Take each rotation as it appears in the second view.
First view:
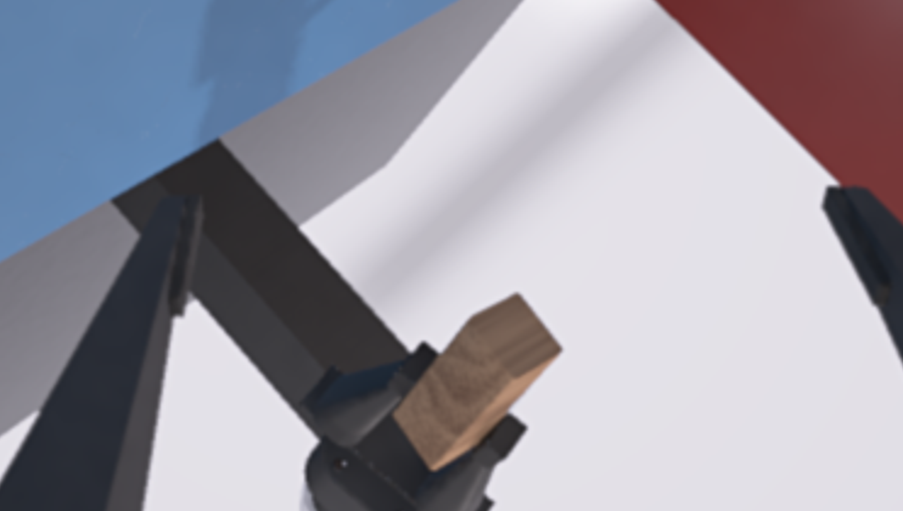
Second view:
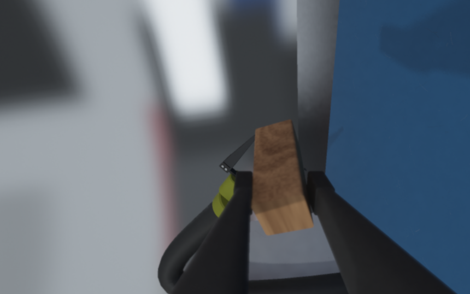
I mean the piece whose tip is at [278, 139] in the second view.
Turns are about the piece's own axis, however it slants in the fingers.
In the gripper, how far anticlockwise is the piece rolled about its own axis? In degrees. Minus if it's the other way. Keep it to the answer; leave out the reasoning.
19.5

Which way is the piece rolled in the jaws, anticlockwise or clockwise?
Anticlockwise
